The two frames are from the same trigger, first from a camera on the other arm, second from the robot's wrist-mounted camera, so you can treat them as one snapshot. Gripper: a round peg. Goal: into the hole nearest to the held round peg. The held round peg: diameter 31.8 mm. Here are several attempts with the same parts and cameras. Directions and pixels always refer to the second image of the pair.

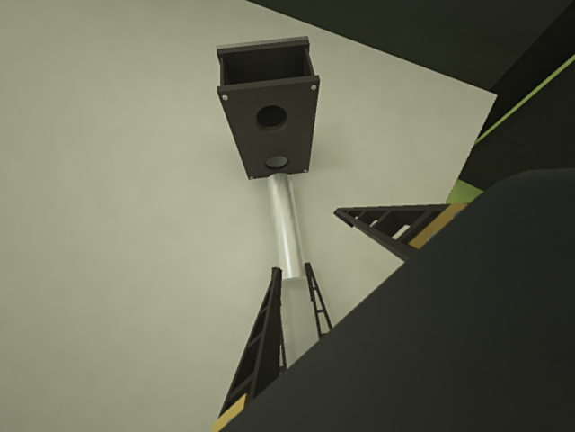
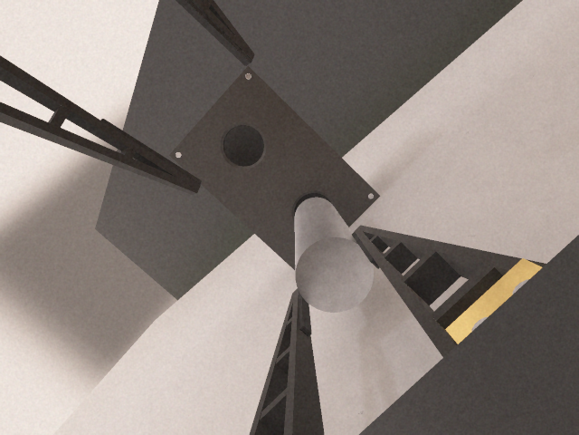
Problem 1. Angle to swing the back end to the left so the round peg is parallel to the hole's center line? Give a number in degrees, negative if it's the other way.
0
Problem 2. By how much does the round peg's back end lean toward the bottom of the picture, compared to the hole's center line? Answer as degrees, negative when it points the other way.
0
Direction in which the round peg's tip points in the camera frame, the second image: [0.00, -0.17, 0.99]

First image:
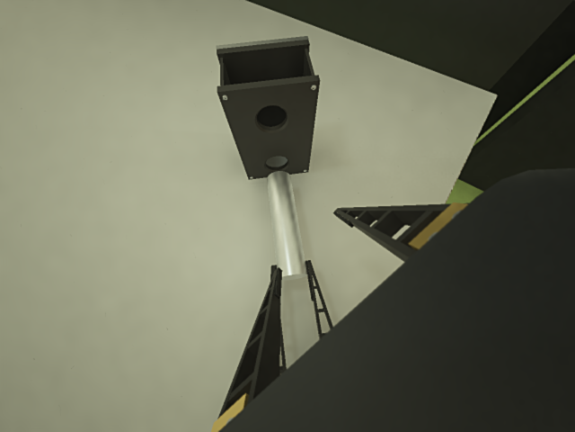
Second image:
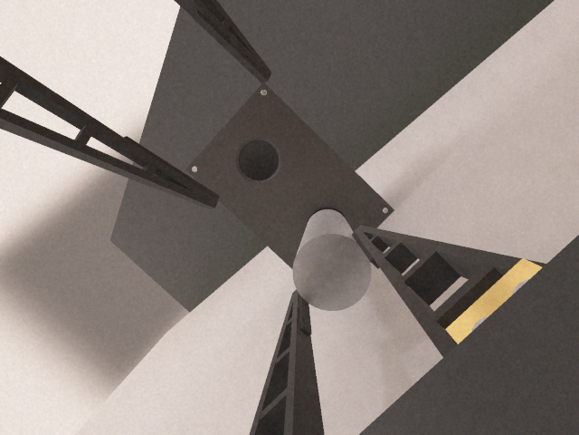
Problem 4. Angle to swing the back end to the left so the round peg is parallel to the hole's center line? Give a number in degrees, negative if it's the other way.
-3
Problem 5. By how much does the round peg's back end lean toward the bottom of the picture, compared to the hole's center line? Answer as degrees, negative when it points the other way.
-3
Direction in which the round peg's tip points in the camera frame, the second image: [0.08, -0.09, 0.99]

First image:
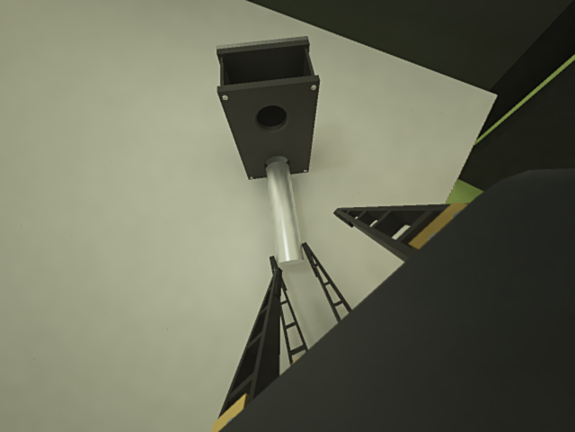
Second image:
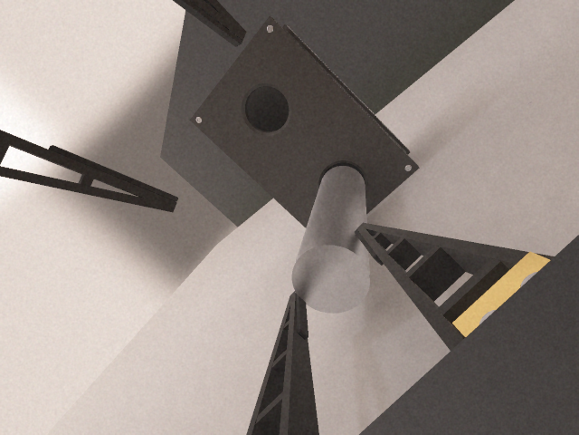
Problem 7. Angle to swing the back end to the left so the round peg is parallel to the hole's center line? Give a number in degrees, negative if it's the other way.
0
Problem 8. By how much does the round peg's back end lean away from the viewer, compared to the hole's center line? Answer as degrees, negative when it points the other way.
0
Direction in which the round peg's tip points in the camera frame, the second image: [0.16, -0.36, 0.92]

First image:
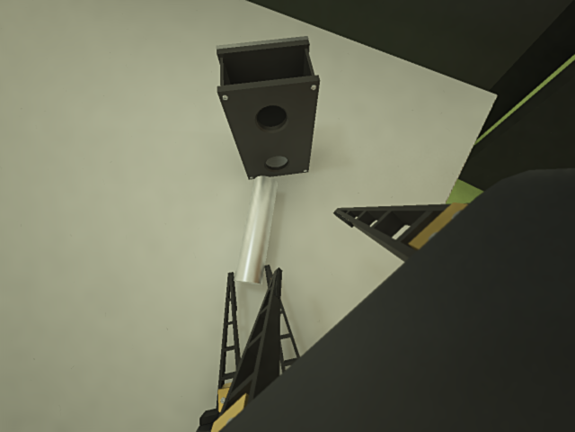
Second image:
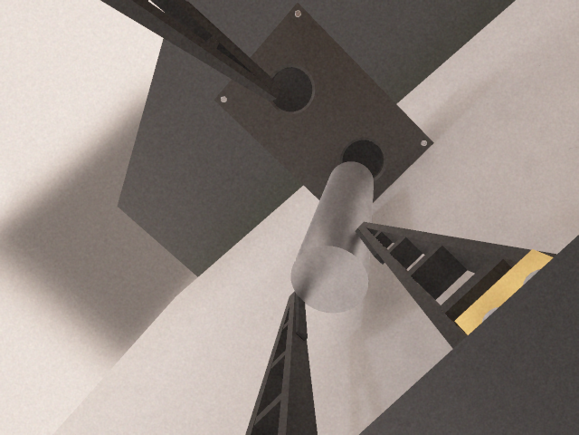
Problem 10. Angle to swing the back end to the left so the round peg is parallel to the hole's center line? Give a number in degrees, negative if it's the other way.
-10
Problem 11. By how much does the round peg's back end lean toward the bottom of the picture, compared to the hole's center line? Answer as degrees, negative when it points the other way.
11
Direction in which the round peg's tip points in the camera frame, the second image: [0.21, -0.38, 0.90]
